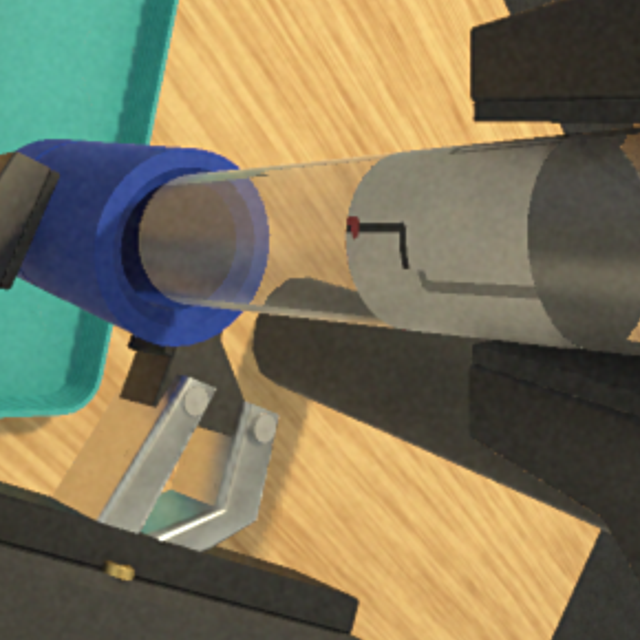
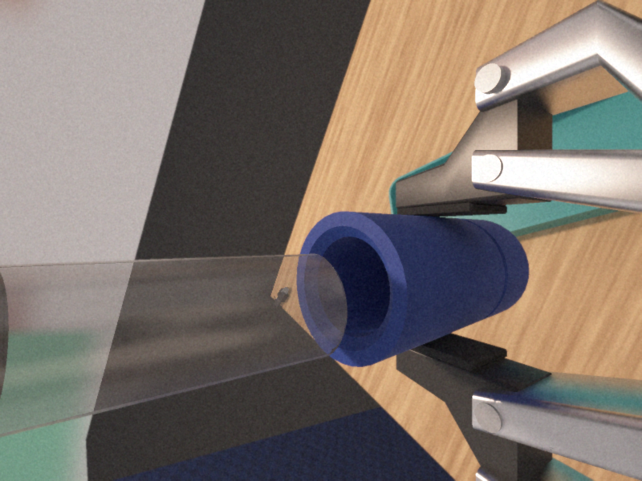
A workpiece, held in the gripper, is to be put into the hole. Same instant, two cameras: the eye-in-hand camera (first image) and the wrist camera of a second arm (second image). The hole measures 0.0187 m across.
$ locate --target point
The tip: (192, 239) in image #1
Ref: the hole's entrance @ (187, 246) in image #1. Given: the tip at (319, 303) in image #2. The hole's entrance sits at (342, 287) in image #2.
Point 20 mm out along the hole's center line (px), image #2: (242, 302)
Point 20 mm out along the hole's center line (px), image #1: (263, 266)
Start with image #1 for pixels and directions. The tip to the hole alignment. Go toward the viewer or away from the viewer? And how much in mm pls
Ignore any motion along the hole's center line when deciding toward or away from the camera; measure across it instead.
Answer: 2.2 mm away
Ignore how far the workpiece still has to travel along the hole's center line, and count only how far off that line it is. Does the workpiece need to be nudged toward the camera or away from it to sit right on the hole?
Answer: Away from it
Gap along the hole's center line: 4.9 mm
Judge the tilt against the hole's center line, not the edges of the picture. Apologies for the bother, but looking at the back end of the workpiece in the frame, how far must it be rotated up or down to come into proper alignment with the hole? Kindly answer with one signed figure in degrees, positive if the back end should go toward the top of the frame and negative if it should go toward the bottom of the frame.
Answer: -7°
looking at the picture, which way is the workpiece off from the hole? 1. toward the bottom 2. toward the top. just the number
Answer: 2
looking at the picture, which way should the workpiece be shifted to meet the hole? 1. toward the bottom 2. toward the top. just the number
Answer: 1
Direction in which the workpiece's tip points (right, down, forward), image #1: [-0.60, 0.11, 0.80]
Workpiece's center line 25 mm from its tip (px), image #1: (307, 239)
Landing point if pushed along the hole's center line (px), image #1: (176, 235)
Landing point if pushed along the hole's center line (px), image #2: (339, 299)
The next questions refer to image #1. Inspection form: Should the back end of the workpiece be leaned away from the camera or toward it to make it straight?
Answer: The back end should be leaned 2° toward the camera.
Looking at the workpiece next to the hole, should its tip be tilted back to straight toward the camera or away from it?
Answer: Its tip should be tilted back away from the camera.
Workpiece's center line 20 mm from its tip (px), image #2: (201, 319)
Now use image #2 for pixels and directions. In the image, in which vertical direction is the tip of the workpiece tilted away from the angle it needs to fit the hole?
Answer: Down
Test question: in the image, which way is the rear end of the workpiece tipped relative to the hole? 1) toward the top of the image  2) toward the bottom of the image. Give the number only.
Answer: 1
